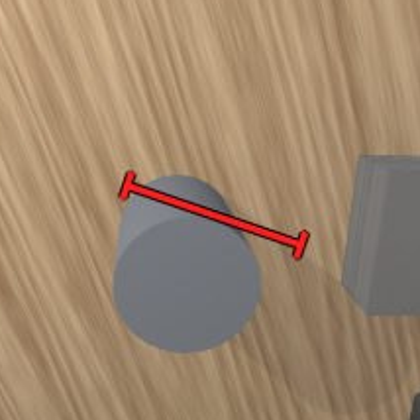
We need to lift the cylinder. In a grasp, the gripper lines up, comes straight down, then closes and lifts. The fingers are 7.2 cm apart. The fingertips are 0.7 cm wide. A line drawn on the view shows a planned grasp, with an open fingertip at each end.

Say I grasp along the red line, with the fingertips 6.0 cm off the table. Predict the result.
It slips out as the fingers close.
